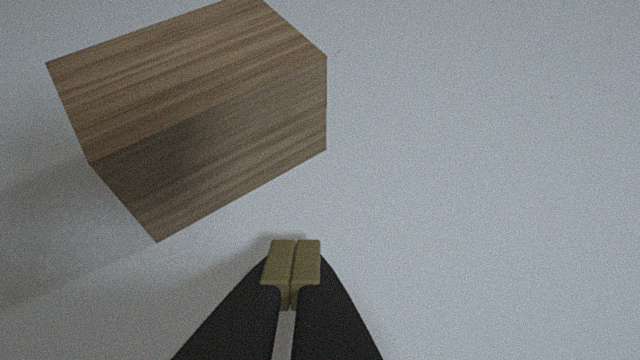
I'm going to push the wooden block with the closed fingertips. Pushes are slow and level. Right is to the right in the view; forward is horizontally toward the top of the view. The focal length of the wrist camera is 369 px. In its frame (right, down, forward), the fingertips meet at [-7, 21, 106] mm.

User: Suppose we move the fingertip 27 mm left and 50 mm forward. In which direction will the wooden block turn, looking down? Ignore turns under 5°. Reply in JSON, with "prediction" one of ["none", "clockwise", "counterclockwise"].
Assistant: {"prediction": "counterclockwise"}
